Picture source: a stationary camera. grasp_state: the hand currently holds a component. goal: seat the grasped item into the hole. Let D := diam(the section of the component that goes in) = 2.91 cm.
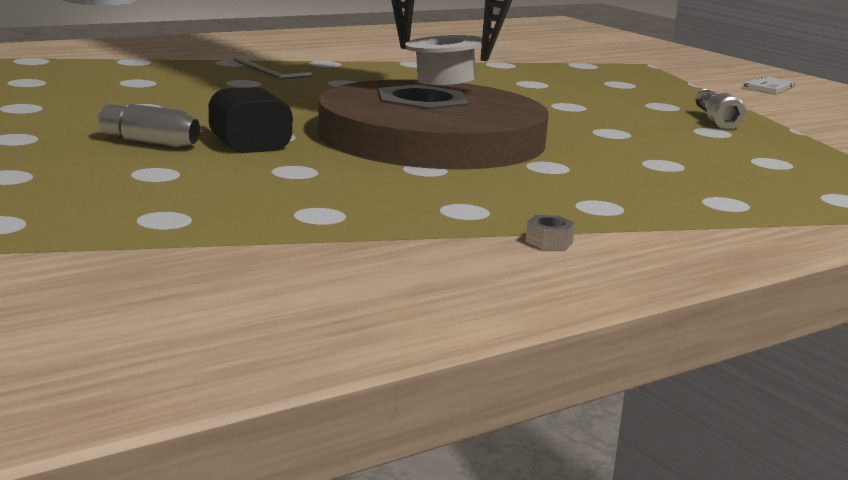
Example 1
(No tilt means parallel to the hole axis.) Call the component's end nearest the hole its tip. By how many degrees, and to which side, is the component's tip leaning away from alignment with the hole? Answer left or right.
7 degrees, right
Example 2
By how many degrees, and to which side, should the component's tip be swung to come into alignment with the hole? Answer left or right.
7 degrees, left
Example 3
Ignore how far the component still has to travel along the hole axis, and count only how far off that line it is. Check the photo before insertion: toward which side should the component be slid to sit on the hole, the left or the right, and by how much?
The left, 11 mm
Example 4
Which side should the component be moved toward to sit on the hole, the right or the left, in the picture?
left
